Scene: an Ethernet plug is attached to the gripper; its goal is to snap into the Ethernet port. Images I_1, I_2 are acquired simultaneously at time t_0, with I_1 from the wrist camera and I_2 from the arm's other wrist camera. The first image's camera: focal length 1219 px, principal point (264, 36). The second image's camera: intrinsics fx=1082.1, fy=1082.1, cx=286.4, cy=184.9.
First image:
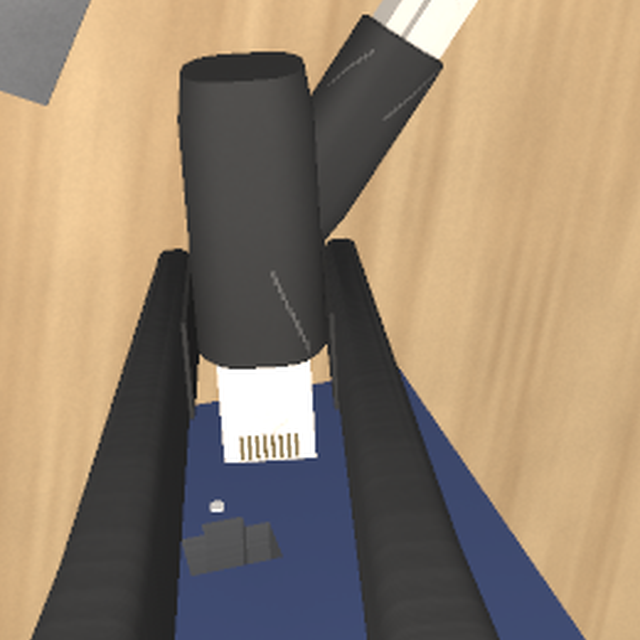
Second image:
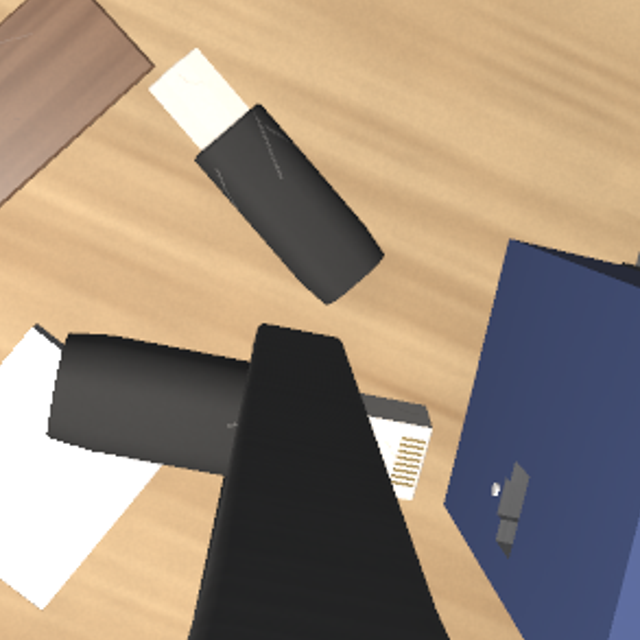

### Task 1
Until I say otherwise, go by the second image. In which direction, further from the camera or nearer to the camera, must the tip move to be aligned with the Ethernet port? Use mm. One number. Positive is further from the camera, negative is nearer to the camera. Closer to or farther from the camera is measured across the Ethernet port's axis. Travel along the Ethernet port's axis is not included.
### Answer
2.8

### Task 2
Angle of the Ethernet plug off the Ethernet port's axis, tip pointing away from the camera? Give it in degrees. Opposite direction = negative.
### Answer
0

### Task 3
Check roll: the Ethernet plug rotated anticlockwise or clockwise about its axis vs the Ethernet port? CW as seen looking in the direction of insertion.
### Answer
Clockwise
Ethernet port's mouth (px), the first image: (231, 548)
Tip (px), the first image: (270, 446)
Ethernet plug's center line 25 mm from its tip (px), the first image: (257, 272)
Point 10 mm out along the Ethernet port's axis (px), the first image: (227, 483)
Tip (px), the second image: (420, 452)
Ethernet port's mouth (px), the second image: (512, 509)
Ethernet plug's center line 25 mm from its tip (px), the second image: (248, 420)
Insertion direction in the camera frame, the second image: [0.97, 0.23, 0.07]
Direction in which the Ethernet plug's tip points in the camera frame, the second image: [0.98, 0.20, 0.07]
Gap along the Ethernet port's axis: 15.5 mm
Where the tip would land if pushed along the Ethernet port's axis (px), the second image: (524, 475)
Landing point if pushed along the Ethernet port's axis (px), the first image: (274, 546)
